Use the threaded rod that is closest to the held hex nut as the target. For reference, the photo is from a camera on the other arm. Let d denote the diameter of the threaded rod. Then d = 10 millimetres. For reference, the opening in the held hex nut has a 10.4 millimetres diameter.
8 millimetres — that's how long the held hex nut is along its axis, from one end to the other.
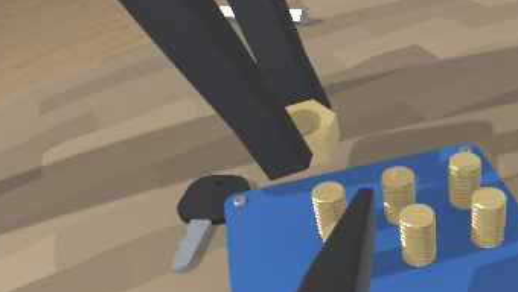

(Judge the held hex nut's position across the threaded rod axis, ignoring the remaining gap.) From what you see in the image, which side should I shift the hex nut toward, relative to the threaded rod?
The right

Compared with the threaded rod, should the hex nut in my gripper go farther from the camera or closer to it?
It should go closer to the camera.

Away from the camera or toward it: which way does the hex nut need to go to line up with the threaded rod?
toward

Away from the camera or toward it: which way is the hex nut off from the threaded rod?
away

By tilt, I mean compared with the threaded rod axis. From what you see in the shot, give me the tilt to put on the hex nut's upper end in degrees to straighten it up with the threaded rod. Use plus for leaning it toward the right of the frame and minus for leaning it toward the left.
3.4°

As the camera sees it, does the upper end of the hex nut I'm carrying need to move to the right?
Yes

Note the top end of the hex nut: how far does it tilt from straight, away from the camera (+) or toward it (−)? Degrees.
-12.3°

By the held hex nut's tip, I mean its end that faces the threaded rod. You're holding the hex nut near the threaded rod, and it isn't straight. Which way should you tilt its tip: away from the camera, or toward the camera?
toward

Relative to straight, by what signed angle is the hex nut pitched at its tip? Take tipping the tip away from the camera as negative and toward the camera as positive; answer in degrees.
-12.3°
